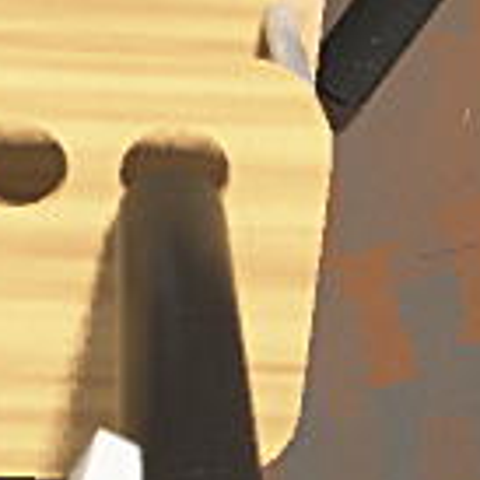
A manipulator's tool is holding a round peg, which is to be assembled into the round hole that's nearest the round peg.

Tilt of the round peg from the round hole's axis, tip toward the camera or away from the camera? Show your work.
If it were straight, the round peg would be seen about 31° from end-on
It's seen about 24° from end-on
Its rear end leans 31 - 24 = 7° toward the camera, so its tip points away from the camera
So: away
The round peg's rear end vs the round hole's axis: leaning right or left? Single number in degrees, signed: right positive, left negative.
-1
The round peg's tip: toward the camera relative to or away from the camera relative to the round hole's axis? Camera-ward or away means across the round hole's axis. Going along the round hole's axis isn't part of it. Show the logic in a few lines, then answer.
Tip at [170, 213], round hole at [174, 175]
Gap along the axis ≈ 8.0 mm
Pushed straight in, it lands at [168, 184]
Its miss has a component of 9.2 px away from the camera
Scale that way ≈ 6.05 px/mm
Offset = 9.2 / 6.05 = 1.5 mm
So: away
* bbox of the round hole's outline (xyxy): [119, 126, 230, 222]
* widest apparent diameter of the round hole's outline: 111 px
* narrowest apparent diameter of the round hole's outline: 96 px
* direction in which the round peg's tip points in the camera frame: [0.04, -0.35, 0.94]
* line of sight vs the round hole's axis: 30 deg
